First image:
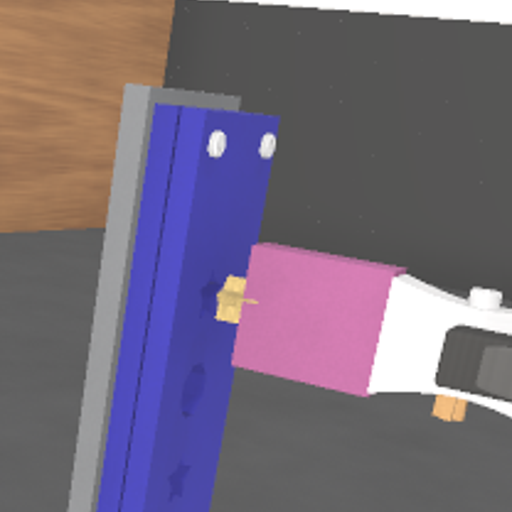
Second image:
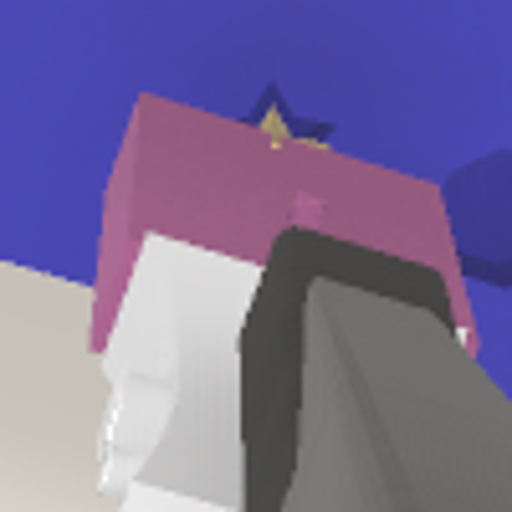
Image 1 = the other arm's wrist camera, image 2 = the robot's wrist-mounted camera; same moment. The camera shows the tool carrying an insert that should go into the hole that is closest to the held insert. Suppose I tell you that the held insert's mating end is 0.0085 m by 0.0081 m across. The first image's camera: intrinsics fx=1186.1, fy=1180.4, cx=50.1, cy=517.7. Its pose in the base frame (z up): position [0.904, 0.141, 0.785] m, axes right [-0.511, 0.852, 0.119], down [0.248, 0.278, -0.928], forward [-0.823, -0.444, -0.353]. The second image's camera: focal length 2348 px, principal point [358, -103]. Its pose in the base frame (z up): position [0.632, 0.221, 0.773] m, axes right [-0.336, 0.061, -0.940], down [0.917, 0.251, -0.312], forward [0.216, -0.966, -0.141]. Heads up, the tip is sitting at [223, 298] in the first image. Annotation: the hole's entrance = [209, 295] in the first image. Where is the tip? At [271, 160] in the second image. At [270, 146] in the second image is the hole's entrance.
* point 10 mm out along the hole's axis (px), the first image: [257, 305]
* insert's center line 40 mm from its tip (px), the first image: [432, 342]
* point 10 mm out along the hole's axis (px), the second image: [274, 195]
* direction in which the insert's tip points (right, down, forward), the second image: [-0.06, -0.25, 0.97]
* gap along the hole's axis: 3.1 mm
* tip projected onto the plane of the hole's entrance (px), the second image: [270, 146]
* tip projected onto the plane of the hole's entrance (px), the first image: [209, 295]
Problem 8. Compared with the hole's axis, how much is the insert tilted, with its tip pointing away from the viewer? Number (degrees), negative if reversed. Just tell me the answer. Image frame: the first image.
0
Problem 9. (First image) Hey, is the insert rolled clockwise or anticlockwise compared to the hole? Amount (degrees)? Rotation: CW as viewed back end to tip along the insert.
0°
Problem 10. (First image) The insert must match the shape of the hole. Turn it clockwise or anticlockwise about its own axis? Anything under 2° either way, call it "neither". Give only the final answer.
neither
